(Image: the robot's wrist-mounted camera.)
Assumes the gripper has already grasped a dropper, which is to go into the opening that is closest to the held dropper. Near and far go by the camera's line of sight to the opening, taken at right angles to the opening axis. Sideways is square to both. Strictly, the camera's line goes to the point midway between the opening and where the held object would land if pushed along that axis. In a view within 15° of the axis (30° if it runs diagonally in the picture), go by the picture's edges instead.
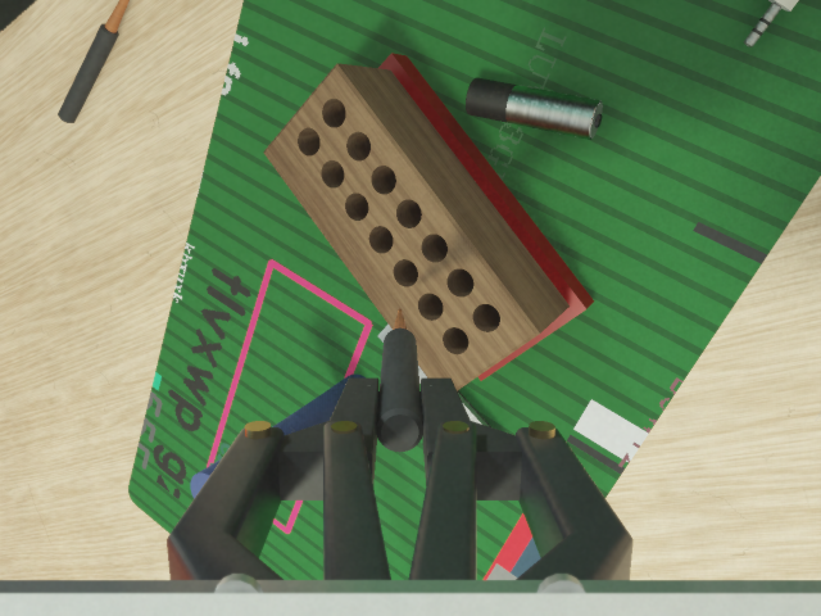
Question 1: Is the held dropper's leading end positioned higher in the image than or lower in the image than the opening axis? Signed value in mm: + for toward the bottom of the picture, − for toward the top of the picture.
-3.9

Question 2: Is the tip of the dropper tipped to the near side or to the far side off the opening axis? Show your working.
Tip at [399, 310]
50 mm back along its center line: [399, 353]
If it were straight, that would be at [316, 352]
The difference has a component of 60.5 px to the near side
At about 2.9 px/mm, that's 60.5 / 2.9 = 20.9 mm
Its back end leans asin(20.9 / 50) = 25° that way, so its tip points to the far side
So: Far side

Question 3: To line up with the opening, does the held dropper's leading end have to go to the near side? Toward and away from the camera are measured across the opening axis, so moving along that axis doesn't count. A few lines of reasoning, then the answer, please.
Tip at [399, 310], opening at [430, 306]
Gap along the axis ≈ 17.1 mm
Pushed straight in, it lands at [421, 299]
Its miss has a component of 4.2 px to the far side
Scale that way ≈ 2.39 px/mm
Offset = 4.2 / 2.39 = 1.8 mm
So: Yes

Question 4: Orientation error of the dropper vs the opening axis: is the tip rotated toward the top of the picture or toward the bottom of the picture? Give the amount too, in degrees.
12 degrees up
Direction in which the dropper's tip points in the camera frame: [0.00, -0.25, 0.97]
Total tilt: 28 degrees
